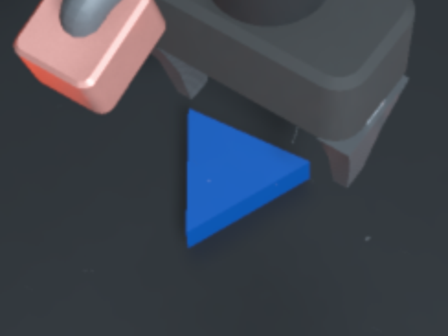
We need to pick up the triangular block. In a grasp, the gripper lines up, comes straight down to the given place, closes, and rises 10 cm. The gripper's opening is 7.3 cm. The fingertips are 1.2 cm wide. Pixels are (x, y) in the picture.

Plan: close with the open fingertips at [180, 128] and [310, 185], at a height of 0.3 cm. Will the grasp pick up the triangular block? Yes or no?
Yes
